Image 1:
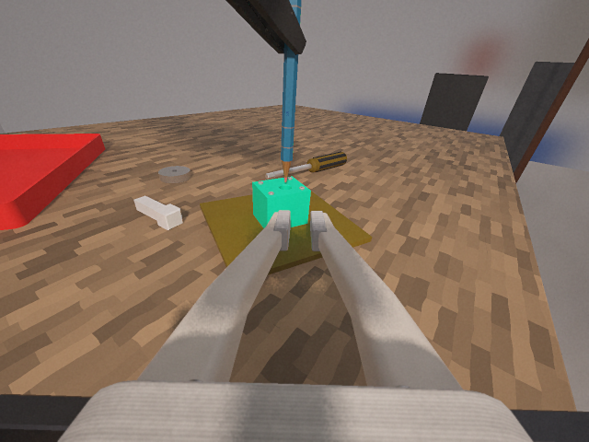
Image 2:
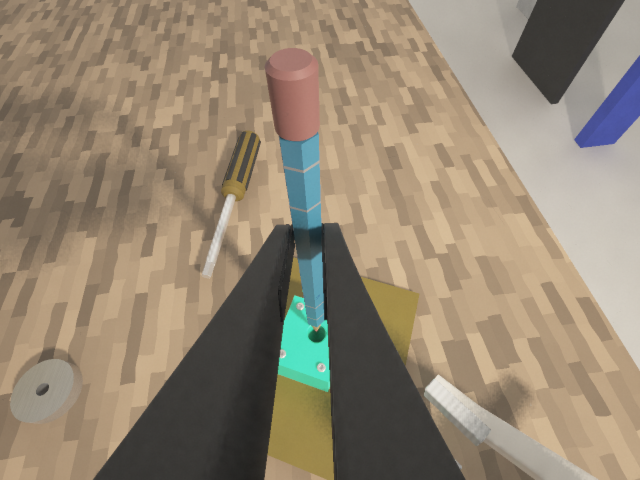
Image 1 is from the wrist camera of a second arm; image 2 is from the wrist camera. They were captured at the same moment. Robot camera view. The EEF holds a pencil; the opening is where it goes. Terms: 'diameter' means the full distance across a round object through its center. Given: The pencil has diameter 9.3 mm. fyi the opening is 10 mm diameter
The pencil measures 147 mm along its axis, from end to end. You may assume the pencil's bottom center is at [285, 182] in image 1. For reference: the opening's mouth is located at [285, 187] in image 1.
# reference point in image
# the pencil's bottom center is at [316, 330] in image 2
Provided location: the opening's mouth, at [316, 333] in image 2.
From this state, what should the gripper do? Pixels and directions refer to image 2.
It's lined up and straight, so push it straight in.
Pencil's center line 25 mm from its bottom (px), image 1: [286, 152]
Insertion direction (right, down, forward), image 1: [-0.06, 0.85, 0.53]
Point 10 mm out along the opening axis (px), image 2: [315, 327]
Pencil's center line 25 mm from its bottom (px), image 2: [314, 313]
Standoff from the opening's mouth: 4.2 mm
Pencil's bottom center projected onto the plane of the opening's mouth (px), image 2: [316, 332]
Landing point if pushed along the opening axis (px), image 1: [285, 187]
